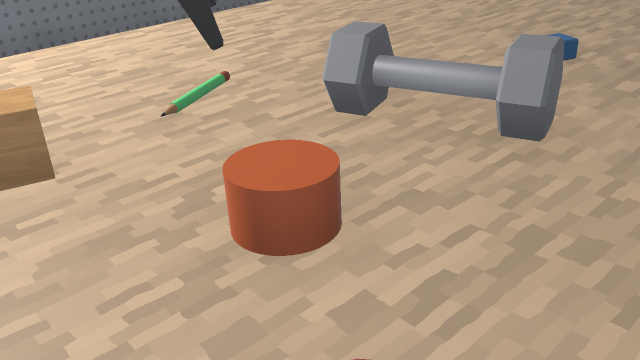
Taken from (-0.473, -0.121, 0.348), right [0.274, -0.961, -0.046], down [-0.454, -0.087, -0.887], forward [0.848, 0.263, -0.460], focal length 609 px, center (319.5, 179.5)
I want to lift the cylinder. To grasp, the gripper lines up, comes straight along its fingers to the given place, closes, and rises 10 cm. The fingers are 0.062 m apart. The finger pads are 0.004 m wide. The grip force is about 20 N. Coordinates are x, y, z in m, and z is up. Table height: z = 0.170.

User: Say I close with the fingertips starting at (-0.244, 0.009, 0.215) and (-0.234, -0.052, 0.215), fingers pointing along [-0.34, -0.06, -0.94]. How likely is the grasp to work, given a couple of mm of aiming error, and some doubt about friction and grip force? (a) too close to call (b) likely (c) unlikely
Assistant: c
